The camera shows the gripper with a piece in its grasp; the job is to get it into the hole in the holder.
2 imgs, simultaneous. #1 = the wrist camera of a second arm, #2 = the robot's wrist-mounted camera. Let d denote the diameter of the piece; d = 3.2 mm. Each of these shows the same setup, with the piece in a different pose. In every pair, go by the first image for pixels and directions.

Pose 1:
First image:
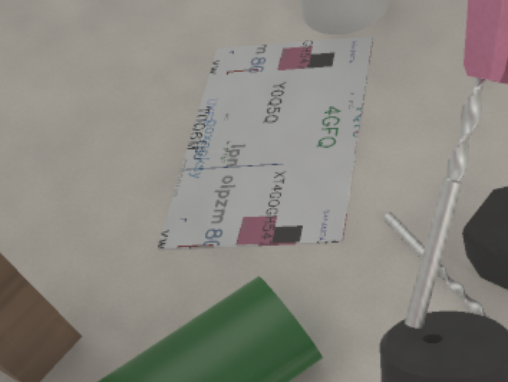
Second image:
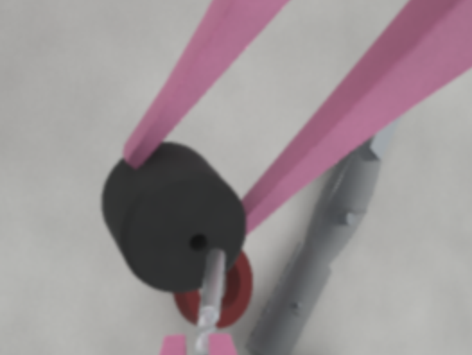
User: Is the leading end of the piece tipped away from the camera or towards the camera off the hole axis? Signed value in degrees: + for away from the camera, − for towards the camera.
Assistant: -11
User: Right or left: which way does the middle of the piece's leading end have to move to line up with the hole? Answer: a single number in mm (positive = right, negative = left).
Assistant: 3
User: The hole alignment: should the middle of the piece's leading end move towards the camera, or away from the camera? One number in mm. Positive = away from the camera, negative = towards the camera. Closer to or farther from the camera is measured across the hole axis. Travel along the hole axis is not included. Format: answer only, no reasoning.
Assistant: 0
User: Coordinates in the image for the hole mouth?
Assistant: [432, 338]

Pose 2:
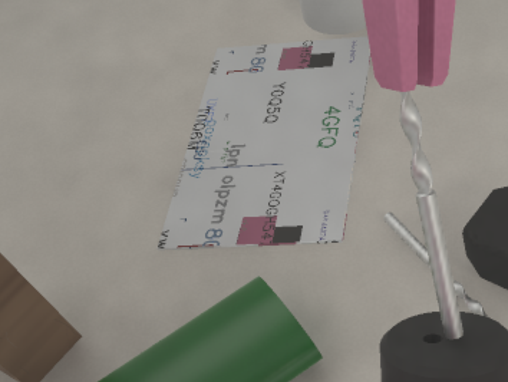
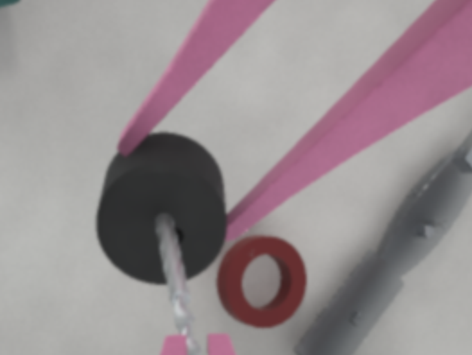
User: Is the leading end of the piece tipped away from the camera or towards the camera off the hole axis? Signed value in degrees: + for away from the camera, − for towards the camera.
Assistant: -1
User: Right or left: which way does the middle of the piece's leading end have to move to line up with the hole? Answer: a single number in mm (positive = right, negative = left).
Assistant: -4
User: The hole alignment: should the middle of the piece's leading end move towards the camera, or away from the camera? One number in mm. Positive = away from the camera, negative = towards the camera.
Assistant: 1
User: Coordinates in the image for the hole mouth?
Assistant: [432, 338]
